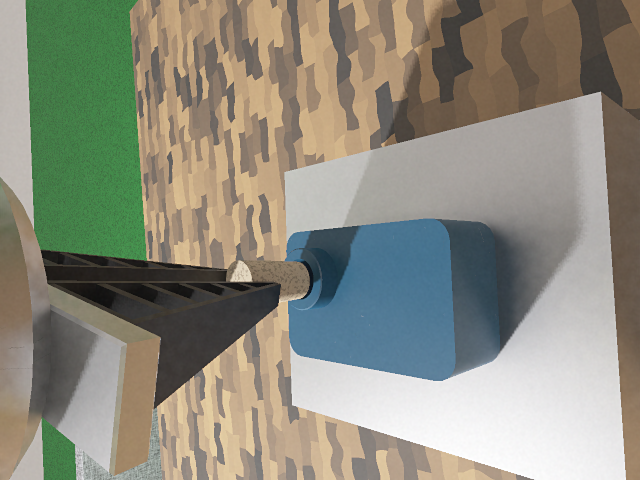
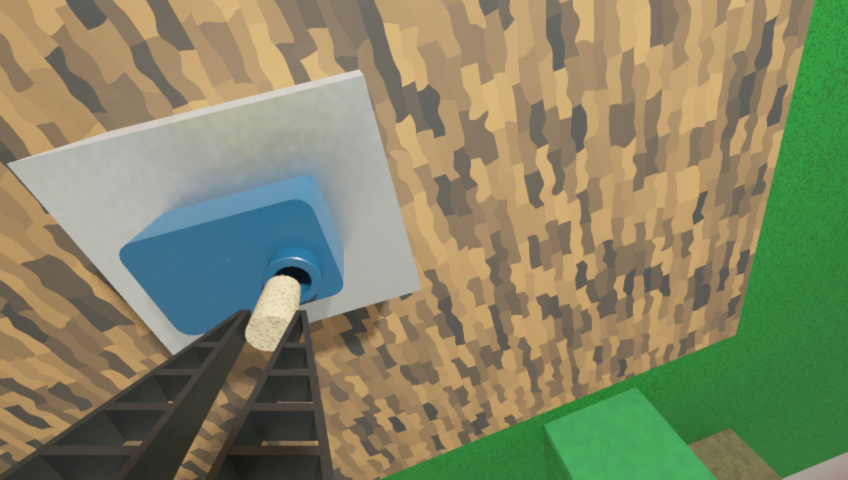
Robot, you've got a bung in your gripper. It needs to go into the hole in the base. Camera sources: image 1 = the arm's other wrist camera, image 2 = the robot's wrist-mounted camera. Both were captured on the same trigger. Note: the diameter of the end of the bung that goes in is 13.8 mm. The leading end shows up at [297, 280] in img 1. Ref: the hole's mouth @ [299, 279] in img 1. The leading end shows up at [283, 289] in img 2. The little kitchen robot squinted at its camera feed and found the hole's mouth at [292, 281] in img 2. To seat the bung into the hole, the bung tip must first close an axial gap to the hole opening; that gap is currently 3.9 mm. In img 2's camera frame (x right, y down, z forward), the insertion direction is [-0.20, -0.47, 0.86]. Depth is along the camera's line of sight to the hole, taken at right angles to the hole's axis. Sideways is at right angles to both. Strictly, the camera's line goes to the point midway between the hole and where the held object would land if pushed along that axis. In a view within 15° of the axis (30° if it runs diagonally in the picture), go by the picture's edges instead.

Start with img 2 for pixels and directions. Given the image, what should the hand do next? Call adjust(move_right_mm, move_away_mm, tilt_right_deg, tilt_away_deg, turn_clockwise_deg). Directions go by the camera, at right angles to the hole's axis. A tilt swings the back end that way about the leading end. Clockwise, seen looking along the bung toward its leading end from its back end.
adjust(2.6, -1.5, 0, 0, 0)
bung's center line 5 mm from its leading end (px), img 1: [285, 281]
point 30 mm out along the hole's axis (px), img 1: [225, 284]
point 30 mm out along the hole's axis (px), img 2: [278, 337]
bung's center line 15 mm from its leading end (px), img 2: [275, 316]
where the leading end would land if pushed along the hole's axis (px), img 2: [284, 283]
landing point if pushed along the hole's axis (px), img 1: [305, 279]
